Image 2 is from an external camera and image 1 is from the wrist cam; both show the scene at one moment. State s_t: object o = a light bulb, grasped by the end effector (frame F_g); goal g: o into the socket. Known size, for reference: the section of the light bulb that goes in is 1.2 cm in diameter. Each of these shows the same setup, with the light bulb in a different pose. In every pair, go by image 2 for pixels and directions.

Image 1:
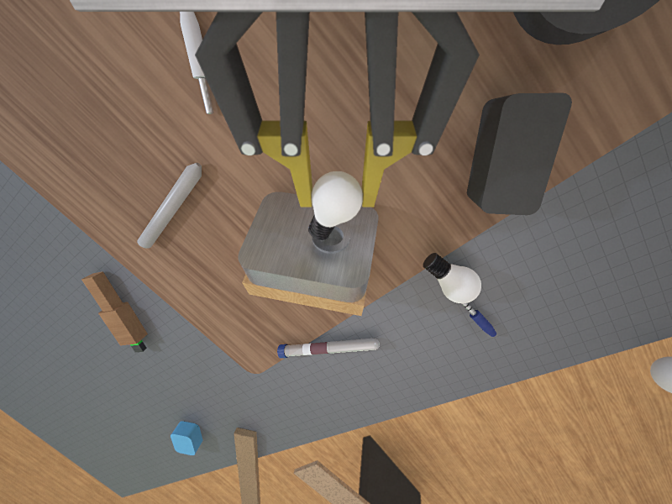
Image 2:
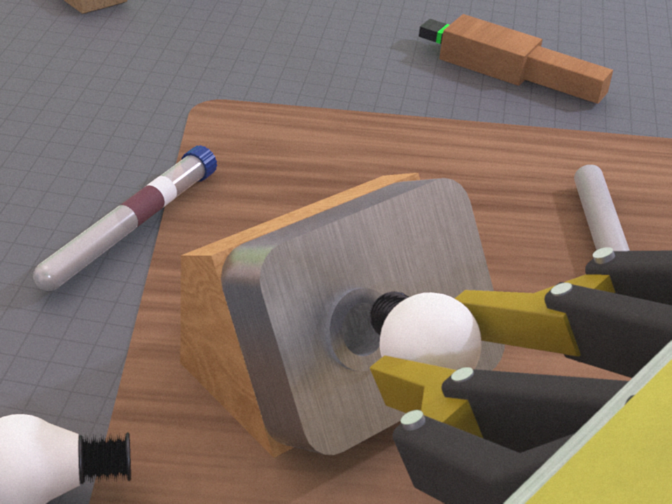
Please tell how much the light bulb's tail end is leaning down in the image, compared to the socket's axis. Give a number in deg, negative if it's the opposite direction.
14
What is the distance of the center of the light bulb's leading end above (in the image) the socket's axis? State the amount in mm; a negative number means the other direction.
4
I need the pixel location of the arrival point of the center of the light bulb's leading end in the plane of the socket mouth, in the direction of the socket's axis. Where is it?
(380, 313)

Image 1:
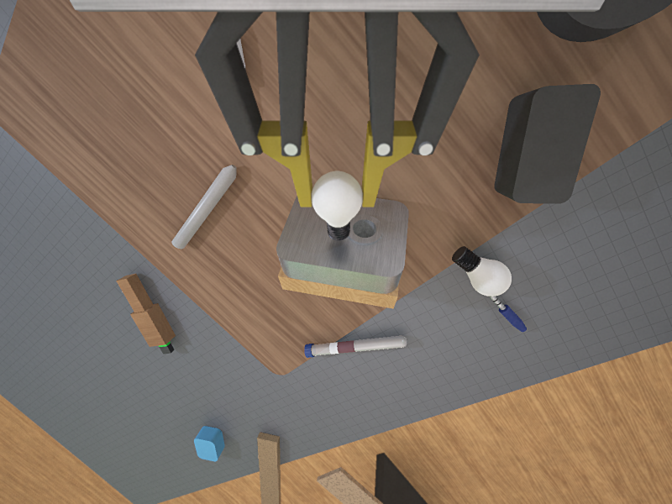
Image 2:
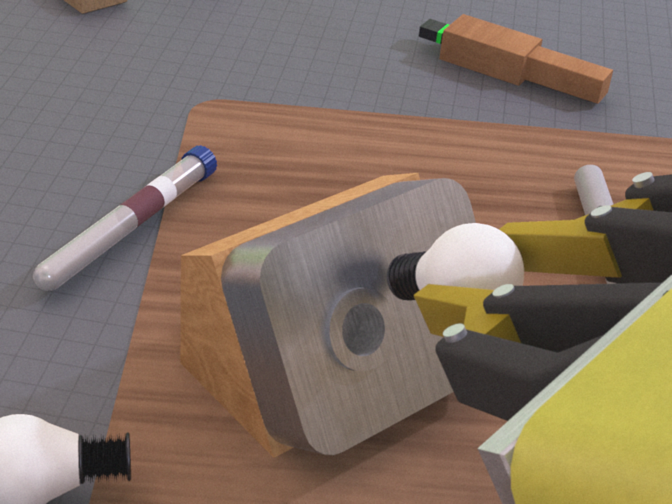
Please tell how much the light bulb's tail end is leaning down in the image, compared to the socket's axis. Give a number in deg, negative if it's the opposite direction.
-3
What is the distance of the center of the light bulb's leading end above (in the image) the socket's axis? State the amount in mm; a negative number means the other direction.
13
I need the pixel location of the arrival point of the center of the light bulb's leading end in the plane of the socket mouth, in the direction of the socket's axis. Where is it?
(392, 276)

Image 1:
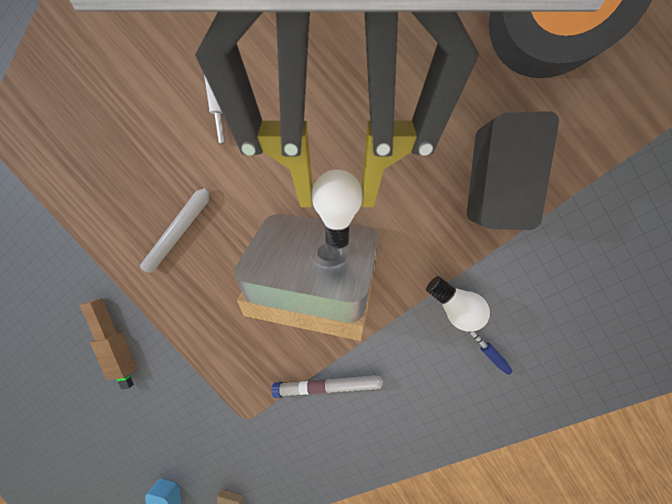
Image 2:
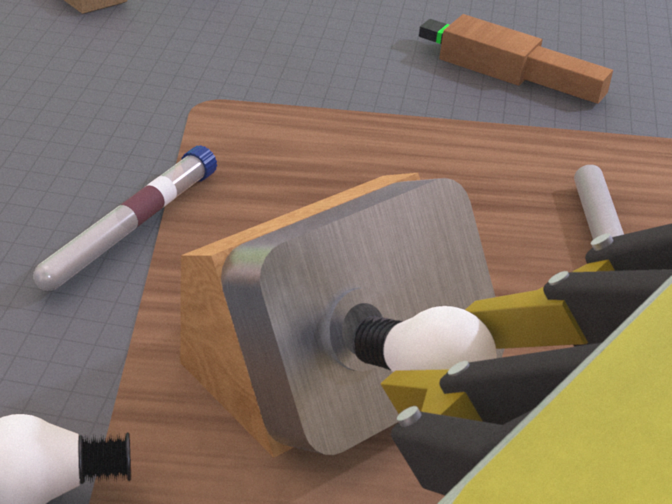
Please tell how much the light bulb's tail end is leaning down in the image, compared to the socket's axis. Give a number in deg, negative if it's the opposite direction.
6
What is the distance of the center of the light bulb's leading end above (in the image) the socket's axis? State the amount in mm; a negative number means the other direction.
-2
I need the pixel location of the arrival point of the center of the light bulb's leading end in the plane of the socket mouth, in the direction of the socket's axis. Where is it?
(351, 337)
